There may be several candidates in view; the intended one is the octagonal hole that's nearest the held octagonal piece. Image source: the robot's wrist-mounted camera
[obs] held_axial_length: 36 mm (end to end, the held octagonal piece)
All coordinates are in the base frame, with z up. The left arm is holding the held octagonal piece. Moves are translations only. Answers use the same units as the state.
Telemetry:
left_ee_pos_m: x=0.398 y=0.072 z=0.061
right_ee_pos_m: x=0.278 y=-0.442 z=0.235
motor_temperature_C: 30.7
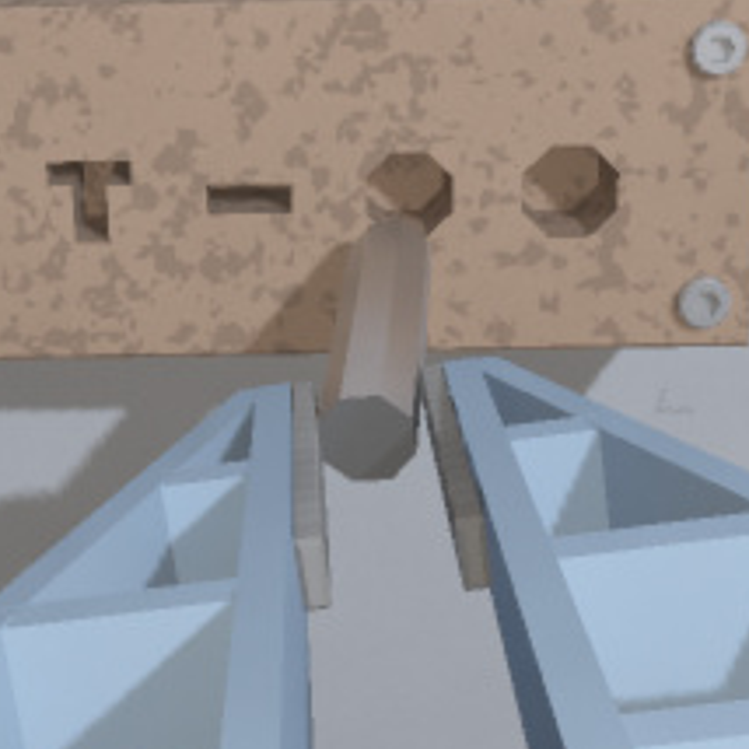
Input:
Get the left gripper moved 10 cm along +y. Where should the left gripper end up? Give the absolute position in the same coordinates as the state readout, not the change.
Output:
x=0.398 y=0.172 z=0.061
